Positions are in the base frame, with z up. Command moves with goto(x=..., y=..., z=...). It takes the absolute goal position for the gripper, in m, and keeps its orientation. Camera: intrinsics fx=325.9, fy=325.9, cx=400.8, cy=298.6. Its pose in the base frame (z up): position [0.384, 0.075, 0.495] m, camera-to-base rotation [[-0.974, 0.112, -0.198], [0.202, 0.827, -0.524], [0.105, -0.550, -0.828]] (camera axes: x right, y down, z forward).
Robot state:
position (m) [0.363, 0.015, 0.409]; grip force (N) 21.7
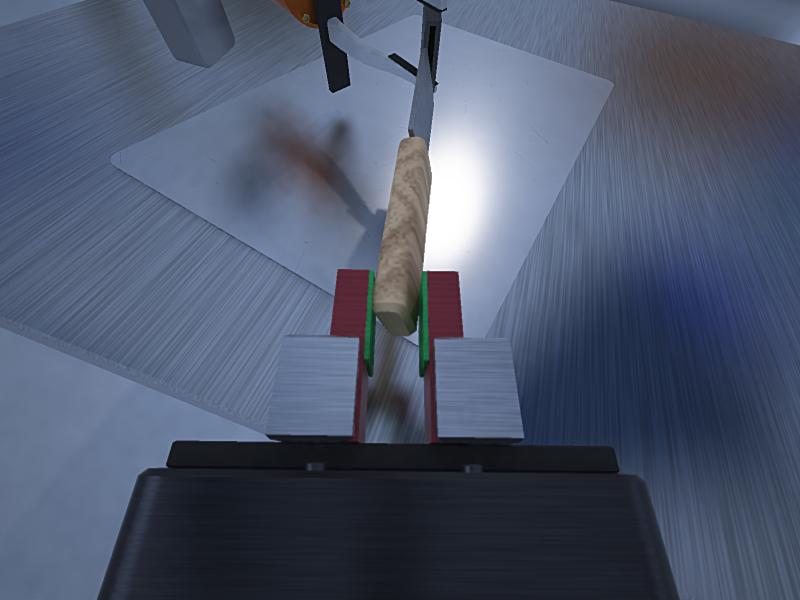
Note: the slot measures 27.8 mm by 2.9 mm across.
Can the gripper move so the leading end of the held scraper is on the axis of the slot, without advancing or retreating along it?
goto(x=0.363, y=0.015, z=0.413)
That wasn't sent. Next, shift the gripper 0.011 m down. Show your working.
Now at [0.363, 0.015, 0.409]
Move by [0.000, 0.000, -0.011]
x: 0.363 + 0.000 = 0.363
y: 0.015 + 0.000 = 0.015
z: 0.409 - 0.011 = 0.398
Answer: goto(x=0.363, y=0.015, z=0.398)
